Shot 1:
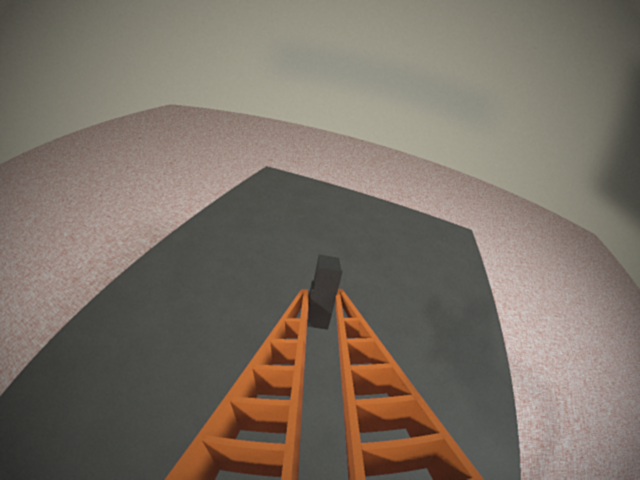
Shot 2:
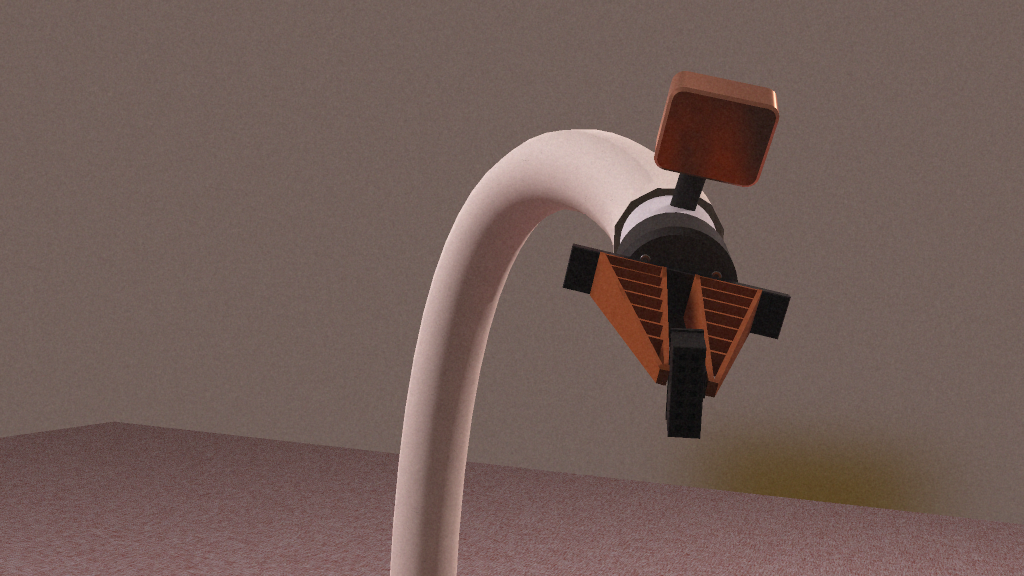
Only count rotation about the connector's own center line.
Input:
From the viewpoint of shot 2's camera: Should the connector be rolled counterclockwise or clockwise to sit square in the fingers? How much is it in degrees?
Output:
clockwise, 11°

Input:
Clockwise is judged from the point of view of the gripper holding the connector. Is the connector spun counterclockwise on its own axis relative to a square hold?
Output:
no
